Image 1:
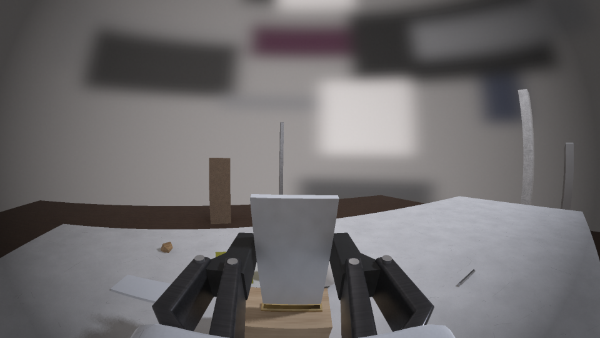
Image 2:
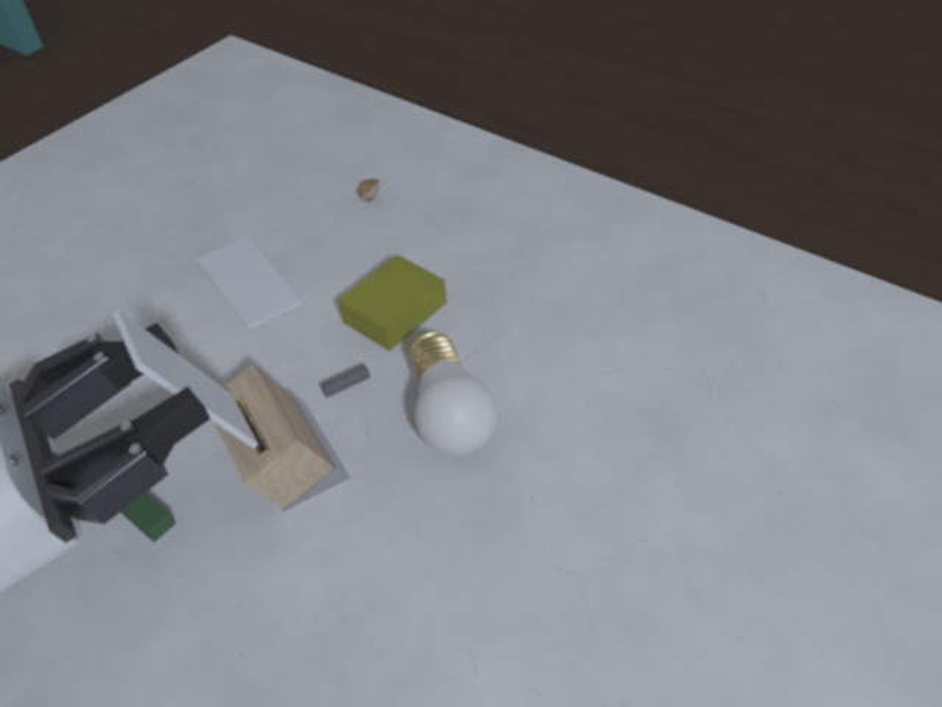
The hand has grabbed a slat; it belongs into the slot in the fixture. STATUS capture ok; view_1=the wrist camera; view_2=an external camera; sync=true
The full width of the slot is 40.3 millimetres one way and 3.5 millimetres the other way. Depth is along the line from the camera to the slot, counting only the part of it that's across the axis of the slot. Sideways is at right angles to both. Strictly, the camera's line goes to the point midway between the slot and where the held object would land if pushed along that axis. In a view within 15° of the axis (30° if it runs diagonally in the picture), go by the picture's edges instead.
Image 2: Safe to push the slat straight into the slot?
Yes. It's lined up and straight, so slide it straight in.
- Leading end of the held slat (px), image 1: (291, 302)
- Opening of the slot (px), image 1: (291, 307)
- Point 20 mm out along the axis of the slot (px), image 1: (292, 292)
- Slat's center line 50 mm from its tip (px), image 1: (293, 255)
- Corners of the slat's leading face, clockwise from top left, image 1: (263, 299), (320, 300), (320, 304), (262, 303)
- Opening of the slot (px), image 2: (249, 425)
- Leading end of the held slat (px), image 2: (242, 420)
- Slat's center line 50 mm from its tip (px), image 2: (181, 376)
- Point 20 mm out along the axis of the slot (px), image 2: (226, 409)
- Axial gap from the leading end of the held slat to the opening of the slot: 6.5 mm
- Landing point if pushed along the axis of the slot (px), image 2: (249, 425)
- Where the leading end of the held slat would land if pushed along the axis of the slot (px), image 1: (291, 307)
